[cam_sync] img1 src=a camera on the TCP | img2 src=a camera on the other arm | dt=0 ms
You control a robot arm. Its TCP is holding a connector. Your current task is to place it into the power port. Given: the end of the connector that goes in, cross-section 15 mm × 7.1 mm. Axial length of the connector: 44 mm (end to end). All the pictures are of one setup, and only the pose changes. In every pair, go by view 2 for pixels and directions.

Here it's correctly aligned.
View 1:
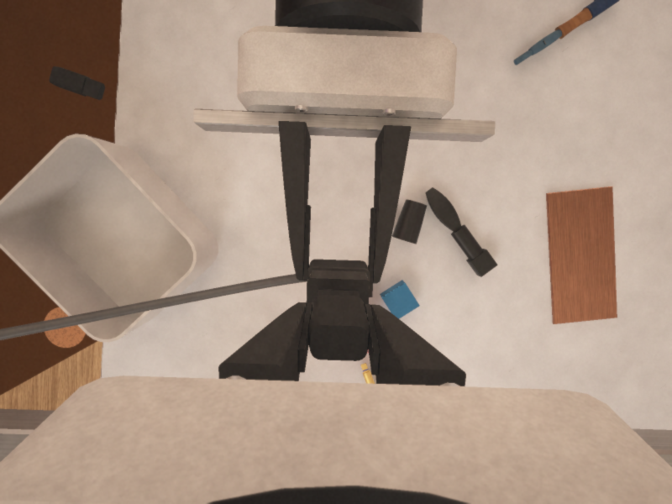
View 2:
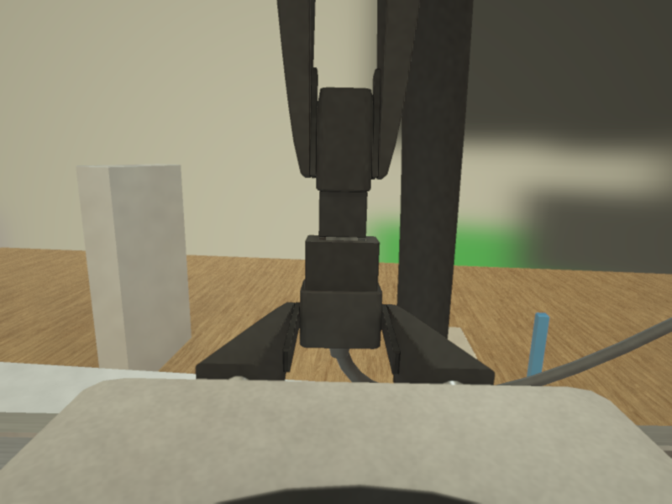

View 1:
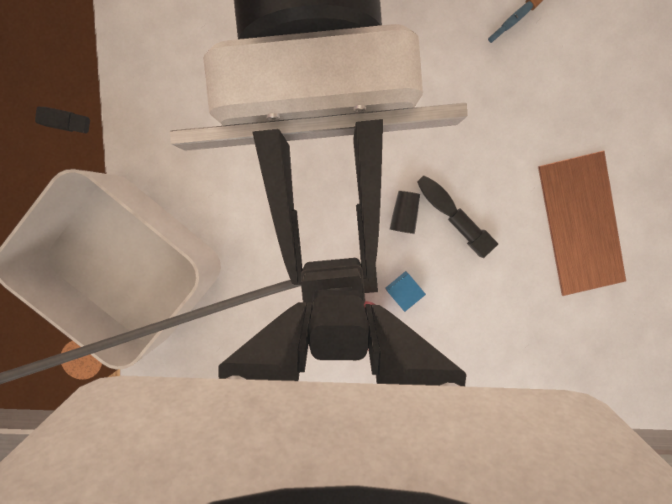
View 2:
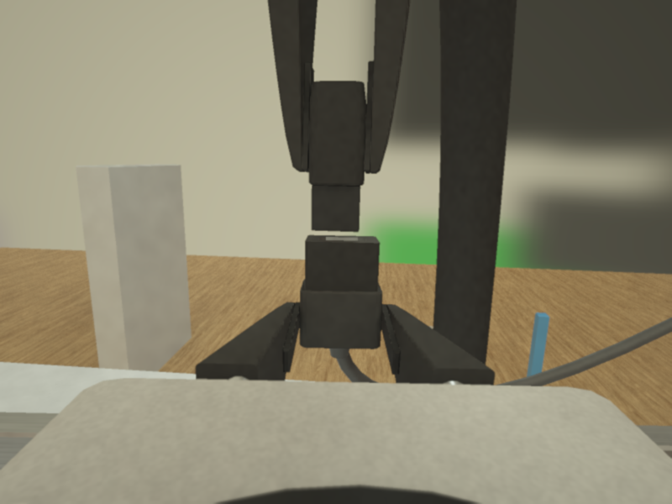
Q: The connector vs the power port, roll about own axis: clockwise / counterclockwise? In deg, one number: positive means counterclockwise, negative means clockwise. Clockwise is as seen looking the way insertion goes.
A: -6
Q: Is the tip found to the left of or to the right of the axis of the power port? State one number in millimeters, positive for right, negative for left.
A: -2.1
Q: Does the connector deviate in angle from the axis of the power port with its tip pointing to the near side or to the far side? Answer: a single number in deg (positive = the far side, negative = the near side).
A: 0
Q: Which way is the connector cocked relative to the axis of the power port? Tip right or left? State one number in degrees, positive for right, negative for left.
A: 0
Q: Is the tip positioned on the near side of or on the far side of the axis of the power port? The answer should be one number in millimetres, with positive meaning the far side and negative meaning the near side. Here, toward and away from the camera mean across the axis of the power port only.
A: 0.0
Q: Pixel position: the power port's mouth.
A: (342, 238)
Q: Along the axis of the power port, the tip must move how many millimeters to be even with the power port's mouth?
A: 2.7 mm

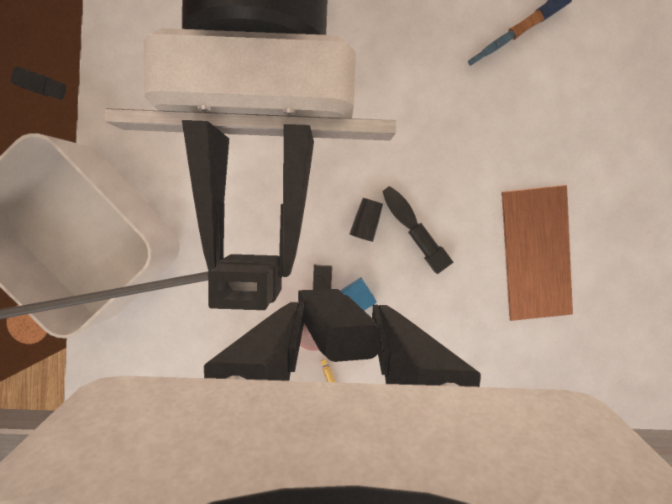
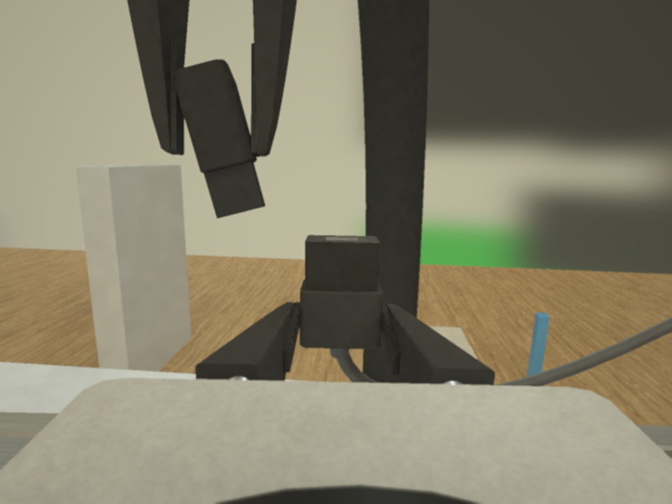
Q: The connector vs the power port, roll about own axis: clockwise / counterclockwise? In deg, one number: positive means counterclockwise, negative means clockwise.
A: 0
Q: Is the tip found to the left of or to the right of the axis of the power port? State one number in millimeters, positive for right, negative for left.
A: -31.7
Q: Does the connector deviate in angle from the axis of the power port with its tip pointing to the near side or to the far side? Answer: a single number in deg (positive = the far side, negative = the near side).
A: -2
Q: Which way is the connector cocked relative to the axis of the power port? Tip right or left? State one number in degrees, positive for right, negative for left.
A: 15
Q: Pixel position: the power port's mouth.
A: (342, 238)
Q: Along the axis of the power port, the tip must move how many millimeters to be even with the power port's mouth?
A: 7.9 mm

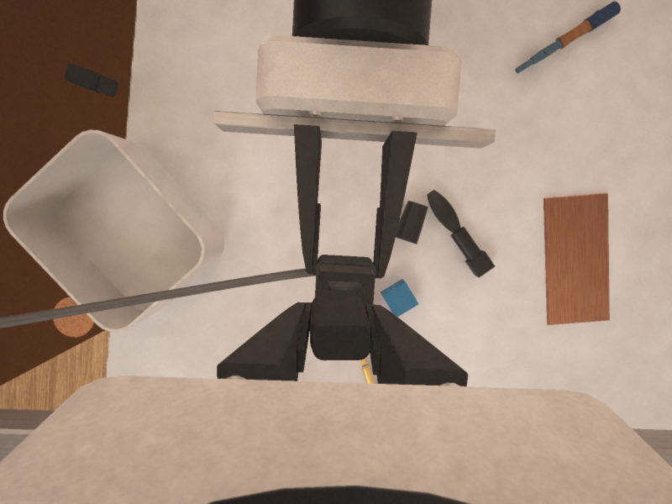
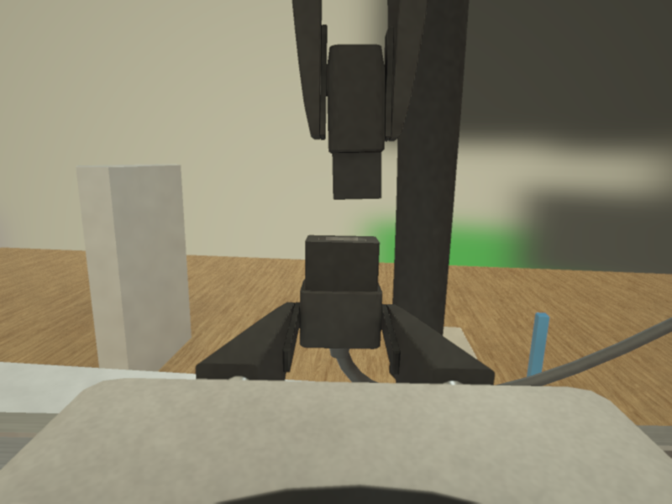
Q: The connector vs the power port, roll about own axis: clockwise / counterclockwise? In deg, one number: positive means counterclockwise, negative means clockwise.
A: 3
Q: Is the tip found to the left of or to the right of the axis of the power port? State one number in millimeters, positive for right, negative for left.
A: 4.3
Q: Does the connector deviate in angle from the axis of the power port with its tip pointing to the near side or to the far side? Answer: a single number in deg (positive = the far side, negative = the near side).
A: 0
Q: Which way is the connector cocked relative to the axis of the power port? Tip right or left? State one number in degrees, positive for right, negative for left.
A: 2
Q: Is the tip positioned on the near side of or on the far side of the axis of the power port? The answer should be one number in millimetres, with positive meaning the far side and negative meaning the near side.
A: 0.4
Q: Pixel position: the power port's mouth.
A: (342, 238)
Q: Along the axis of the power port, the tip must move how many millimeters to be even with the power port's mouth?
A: 12.9 mm

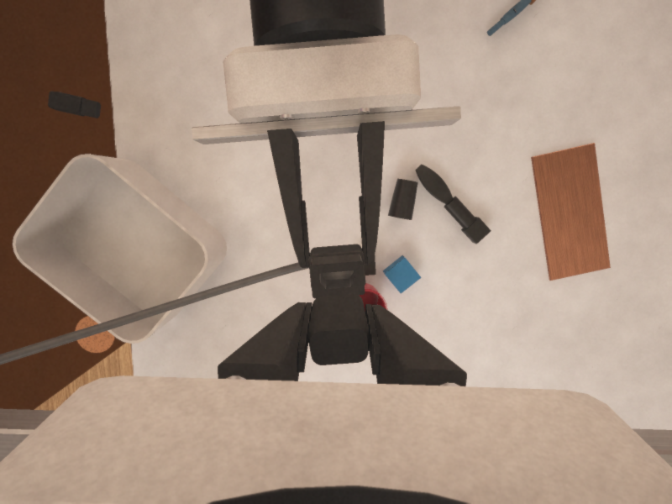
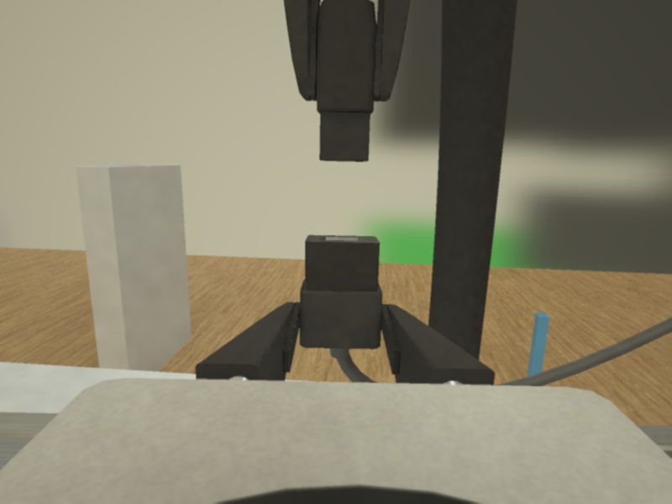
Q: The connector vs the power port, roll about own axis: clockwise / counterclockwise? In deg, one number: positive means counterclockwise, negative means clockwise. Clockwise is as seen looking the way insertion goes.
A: 0
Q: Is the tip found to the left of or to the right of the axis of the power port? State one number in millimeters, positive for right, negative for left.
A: -0.1
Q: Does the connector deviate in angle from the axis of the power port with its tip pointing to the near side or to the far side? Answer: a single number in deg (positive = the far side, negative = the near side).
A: 0
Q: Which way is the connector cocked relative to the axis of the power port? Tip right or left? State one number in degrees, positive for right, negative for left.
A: 0
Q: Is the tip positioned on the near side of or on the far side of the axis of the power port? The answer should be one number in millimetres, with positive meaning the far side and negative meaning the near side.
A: 0.0
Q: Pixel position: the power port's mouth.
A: (342, 238)
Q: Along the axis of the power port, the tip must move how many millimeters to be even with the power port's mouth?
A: 24.5 mm

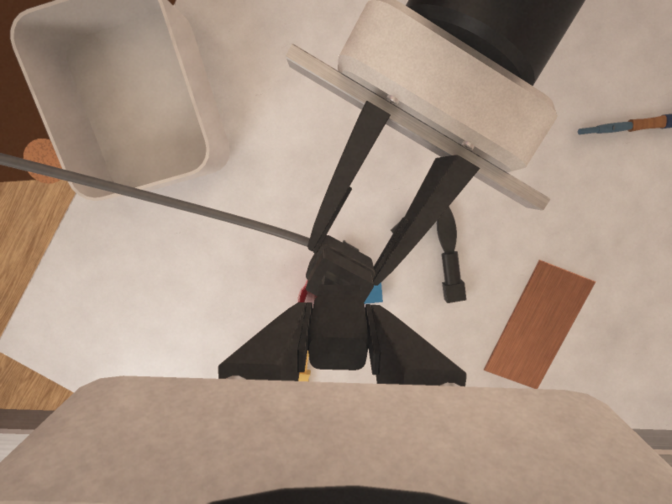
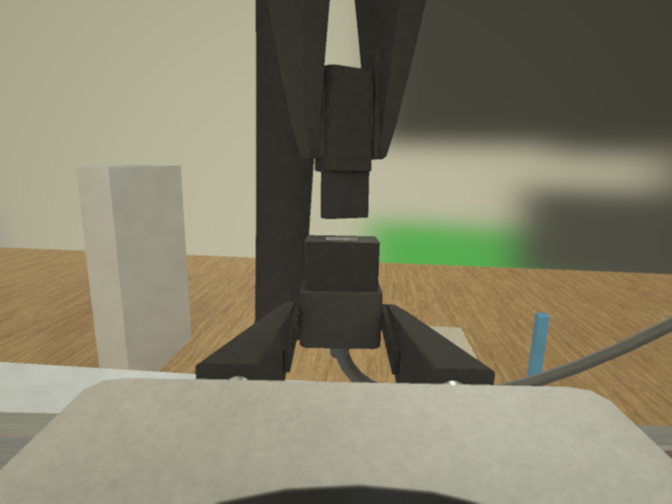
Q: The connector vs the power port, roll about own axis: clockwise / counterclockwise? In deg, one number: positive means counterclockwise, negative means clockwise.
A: 28
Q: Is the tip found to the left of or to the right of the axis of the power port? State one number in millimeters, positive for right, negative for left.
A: 0.0
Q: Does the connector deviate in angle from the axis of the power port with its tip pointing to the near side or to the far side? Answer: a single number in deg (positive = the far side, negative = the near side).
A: 0
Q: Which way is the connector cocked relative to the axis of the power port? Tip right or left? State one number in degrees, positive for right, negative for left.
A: 1
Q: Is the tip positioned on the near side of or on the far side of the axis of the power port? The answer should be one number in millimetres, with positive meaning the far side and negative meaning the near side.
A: 0.0
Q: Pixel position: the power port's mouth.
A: (342, 238)
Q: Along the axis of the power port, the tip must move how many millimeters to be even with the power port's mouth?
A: 6.8 mm
